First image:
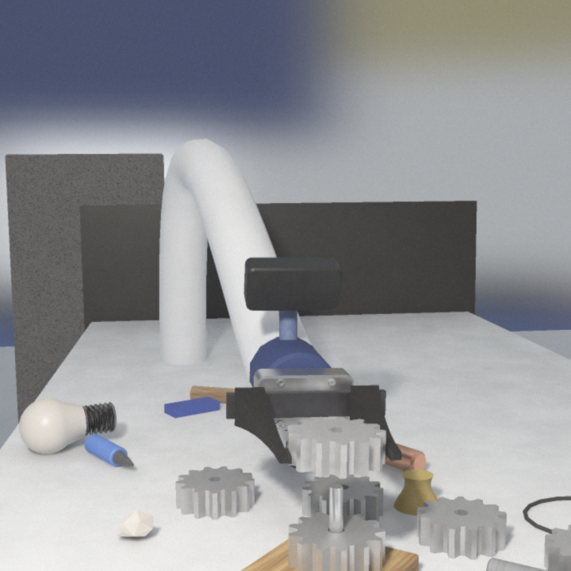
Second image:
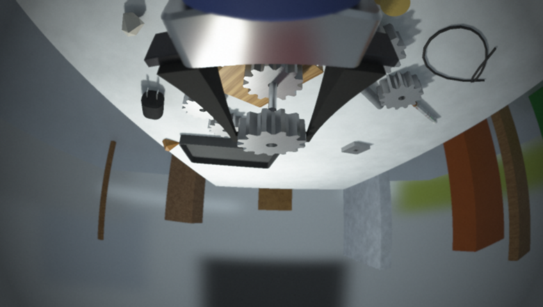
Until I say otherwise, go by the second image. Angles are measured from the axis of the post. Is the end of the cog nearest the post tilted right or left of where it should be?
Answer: left
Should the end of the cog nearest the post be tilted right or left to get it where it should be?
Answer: right
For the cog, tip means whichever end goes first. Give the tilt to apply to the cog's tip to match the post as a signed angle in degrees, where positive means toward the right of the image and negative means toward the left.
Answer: +2°
